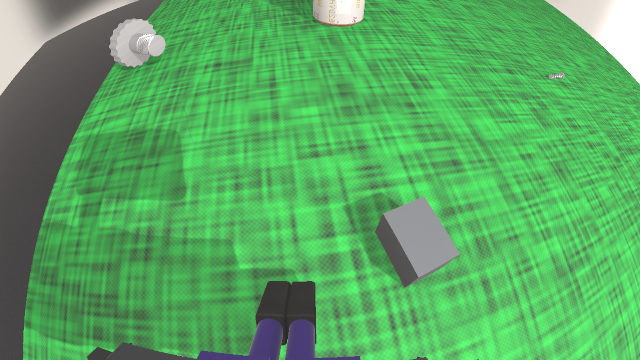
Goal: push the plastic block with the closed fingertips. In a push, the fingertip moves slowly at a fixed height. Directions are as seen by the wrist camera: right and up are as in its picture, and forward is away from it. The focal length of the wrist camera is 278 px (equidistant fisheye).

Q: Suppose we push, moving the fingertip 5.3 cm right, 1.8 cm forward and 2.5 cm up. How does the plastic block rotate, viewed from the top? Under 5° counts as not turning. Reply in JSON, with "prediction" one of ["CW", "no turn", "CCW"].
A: {"prediction": "CW"}
